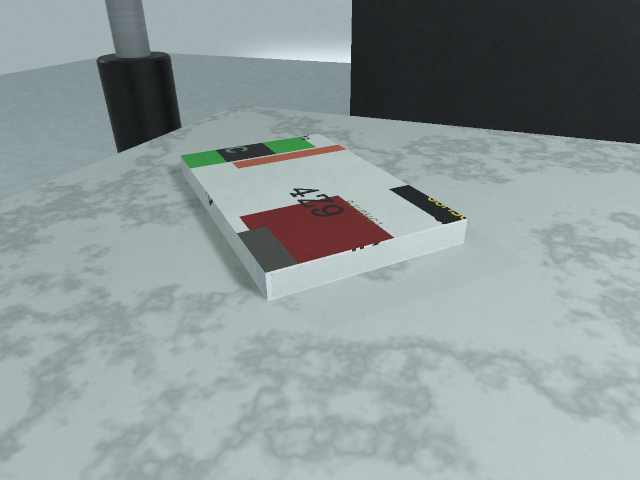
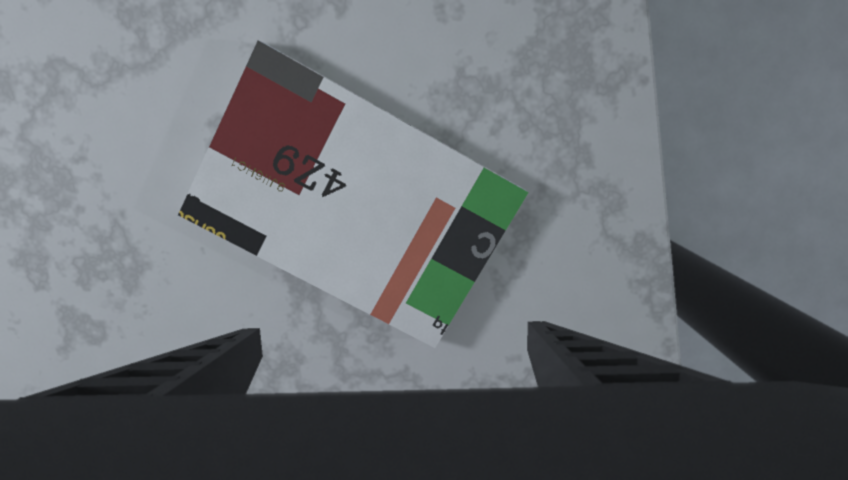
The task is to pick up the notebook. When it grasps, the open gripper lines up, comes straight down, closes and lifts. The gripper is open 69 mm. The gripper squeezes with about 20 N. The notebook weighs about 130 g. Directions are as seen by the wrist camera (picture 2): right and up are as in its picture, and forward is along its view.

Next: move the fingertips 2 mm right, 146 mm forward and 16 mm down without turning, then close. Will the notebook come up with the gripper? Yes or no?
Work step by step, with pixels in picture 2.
Open fingertips: (347, 322) and (480, 319)
Their height above the table: 4 mm
Way in: clear.
The fingers overlap it by 8 mm from their tips.
They meet a corner or a slope.
That's too steep for friction to hold.
Answer: No

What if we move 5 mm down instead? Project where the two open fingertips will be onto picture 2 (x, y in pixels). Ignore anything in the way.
(261, 360) and (527, 353)

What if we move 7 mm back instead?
(253, 347) and (532, 340)
